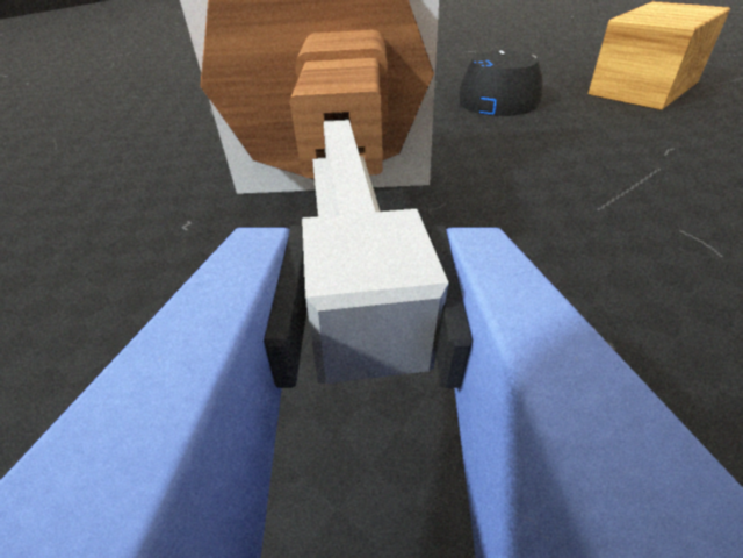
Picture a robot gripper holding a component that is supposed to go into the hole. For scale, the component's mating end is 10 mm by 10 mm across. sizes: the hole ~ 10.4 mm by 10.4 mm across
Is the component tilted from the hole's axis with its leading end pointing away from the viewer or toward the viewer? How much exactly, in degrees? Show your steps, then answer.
Leading end at (337, 146)
30 mm back along its center line: (356, 236)
If it were straight, that would be at (325, 238)
The difference has a component of 5.1 px toward the viewer
At about 5.69 px/mm, that's 5.1 / 5.69 = 0.9 mm
Its back end leans asin(0.9 / 30) = 2° that way, so its leading end points away from the viewer
Final answer: Away, 2°
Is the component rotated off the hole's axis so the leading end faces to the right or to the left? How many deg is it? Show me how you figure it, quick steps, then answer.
Leading end at (337, 146)
30 mm back along its center line: (356, 236)
If it were straight, that would be at (325, 238)
The difference has a component of 30.2 px to the right
At about 7.11 px/mm, that's 30.2 / 7.11 = 4.2 mm
Its back end leans asin(4.2 / 30) = 8° that way, so its leading end points to the left
Final answer: Left, 8°
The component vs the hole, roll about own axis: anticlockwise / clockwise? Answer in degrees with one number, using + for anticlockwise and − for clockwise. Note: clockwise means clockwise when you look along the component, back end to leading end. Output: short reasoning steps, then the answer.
Across its leading end, its midline runs from (311, 147) to (362, 144)
Matched to the hole, that would run from (312, 149) to (362, 143)
So it's rolled about 3° clockwise
Final answer: -3
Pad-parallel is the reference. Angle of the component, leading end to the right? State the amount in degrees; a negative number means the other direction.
-8
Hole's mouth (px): (338, 137)
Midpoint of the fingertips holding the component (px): (368, 247)
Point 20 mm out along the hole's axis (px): (332, 187)
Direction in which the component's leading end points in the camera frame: [-0.14, -0.64, 0.75]
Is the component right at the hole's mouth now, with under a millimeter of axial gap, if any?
No
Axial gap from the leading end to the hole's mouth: 4.4 mm
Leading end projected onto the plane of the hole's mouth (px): (338, 136)
